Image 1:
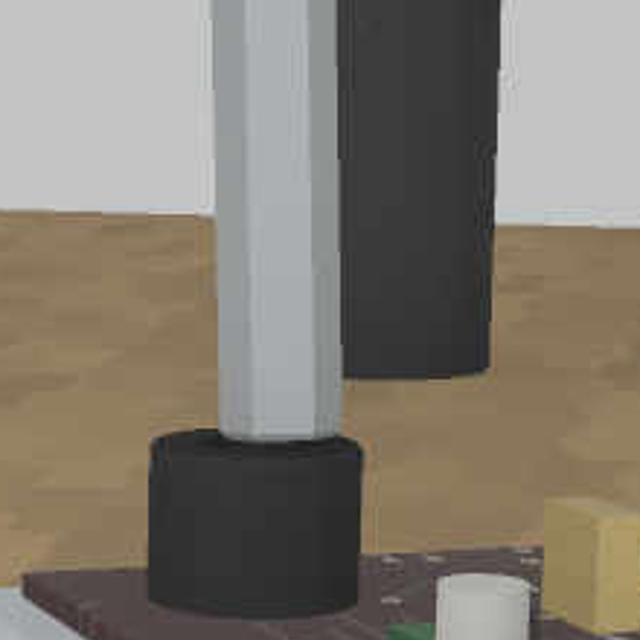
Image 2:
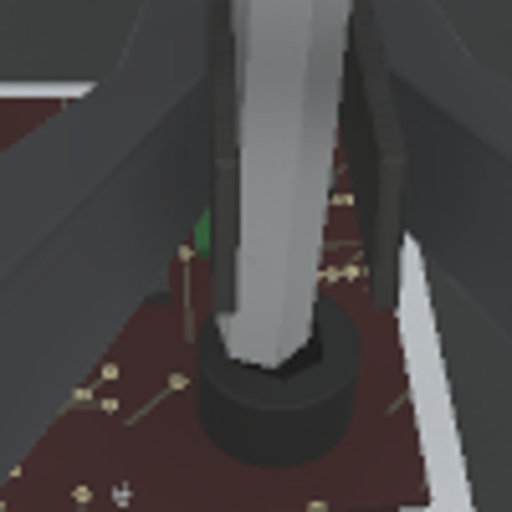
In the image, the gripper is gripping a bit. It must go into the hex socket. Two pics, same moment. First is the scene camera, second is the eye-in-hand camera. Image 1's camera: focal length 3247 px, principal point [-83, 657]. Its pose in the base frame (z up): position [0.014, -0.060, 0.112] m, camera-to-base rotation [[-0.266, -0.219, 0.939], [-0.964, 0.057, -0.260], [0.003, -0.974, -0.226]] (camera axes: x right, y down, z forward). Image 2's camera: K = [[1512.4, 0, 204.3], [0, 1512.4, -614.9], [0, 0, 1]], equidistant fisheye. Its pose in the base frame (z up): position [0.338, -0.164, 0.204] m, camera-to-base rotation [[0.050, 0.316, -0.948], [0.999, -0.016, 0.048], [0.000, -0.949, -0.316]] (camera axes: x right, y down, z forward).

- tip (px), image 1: [281, 437]
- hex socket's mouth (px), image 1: [256, 442]
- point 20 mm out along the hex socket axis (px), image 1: [263, 183]
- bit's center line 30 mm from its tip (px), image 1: [274, 43]
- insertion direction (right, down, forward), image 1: [0.00, 0.97, 0.23]
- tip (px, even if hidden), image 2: [262, 333]
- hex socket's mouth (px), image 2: [279, 343]
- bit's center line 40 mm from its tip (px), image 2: [283, 93]
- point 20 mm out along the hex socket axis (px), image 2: [286, 223]
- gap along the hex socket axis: 0.5 mm
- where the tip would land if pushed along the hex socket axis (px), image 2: [262, 336]
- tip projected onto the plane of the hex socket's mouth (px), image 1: [281, 444]
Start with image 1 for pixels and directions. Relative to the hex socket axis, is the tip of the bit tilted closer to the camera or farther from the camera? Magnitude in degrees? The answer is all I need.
closer, 5°
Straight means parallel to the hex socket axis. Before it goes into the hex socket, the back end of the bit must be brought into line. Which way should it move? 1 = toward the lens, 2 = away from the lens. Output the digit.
1
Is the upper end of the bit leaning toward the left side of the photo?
Yes
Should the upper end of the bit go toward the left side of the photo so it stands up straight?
No
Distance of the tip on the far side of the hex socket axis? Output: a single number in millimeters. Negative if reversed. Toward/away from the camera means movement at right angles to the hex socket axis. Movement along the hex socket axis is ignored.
-0.4
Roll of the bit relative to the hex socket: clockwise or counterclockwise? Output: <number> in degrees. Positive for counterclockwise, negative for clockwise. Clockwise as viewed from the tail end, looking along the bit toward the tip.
11
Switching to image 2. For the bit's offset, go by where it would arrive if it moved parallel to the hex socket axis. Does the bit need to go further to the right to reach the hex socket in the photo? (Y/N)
Y
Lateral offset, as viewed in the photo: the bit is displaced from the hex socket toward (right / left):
Left
